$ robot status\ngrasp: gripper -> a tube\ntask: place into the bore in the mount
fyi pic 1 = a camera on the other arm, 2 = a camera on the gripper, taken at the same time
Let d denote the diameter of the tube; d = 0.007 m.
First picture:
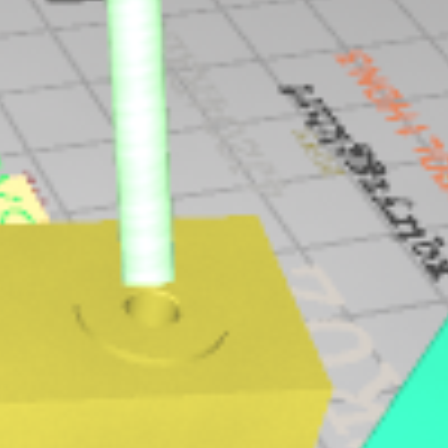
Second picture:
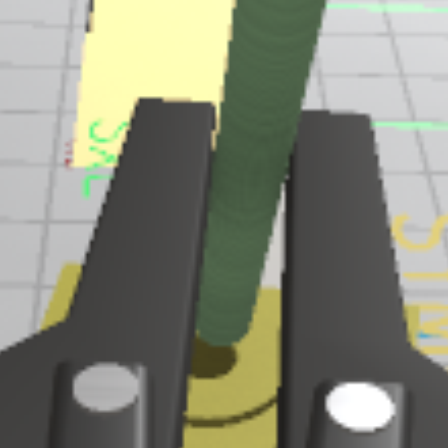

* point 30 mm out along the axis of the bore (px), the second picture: (217, 146)
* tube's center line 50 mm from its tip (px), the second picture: (256, 132)

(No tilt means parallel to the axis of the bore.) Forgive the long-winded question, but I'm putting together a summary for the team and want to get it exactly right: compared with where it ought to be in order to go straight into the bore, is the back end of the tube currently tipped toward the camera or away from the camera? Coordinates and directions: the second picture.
Toward

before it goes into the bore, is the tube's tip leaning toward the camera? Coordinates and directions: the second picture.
no
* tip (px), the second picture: (222, 318)

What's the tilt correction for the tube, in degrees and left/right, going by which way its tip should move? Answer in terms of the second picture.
2.0° right

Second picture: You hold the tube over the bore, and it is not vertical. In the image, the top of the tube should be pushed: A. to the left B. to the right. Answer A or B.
A
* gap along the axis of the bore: 5.5 mm
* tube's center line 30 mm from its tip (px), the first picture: (136, 51)
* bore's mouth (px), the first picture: (152, 307)
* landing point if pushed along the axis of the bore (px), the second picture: (219, 354)

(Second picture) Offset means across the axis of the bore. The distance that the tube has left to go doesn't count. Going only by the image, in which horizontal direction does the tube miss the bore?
Rightward
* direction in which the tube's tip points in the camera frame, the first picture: [0.10, 0.96, 0.27]

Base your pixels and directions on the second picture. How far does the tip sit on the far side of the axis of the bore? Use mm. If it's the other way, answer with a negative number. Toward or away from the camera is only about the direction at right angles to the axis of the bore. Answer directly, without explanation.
+0.6
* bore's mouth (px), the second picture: (204, 356)
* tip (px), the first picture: (148, 279)
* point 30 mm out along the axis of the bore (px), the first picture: (194, 124)
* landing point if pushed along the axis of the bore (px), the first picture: (141, 311)
